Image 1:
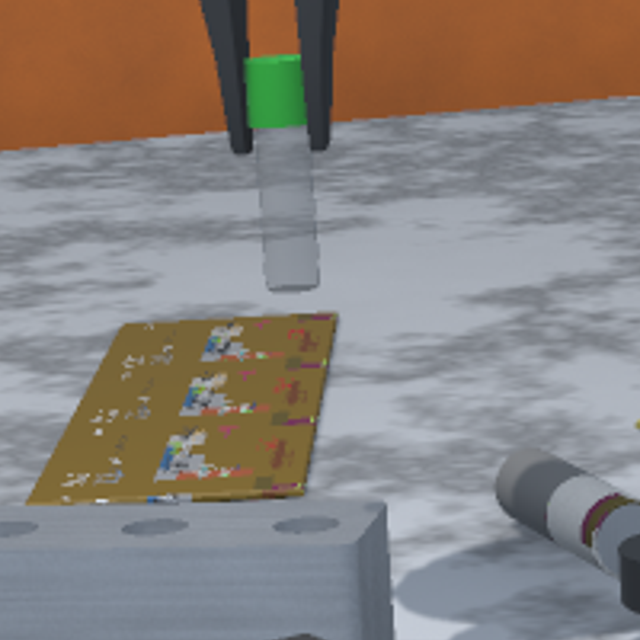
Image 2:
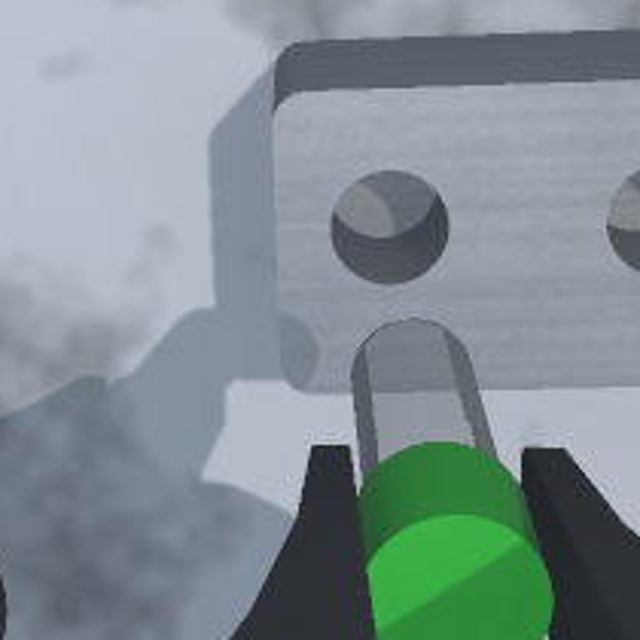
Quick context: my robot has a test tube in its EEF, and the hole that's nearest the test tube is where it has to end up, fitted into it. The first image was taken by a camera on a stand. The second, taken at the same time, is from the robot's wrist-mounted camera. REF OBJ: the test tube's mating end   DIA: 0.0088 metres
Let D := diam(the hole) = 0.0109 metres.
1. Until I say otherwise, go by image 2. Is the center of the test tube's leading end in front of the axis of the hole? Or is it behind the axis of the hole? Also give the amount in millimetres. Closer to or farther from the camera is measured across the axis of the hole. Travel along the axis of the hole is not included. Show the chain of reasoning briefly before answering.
Image 2: tip at (410, 371), hole at (389, 228)
Image 1: tip at (293, 288), hole at (306, 525)
Let g be the gap along the axis, d the offset away from image 2's camera, and s the offset to the right in image 2
s ≈ -0.4 mm
In image 2 it looks 10.5 mm out along the axis: 0.27 g + 0.96 d = 10.5
In image 1 it looks 37.3 mm out along the axis: 0.97 g + 0.23 d + 0.02 s = 37.3
Solving: g = 38.4 mm, d = 0.1 mm
=> behind, 0.1 mm
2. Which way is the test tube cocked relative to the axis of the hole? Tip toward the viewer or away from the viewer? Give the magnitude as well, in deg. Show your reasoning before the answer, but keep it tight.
If it were straight, the test tube would be seen about 20° from end-on
It's seen about 20° from end-on
Its back end leans 20 - 20 = 0°
=> 0 degrees
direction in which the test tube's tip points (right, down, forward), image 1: [0.07, 1.00, 0.06]
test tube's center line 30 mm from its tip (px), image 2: (444, 548)
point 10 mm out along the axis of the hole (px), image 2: (395, 259)
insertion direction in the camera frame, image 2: [0.05, -0.29, 0.96]
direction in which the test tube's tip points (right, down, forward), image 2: [0.05, -0.29, 0.96]
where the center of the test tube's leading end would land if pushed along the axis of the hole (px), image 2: (385, 229)
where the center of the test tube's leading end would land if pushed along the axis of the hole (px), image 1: (308, 524)
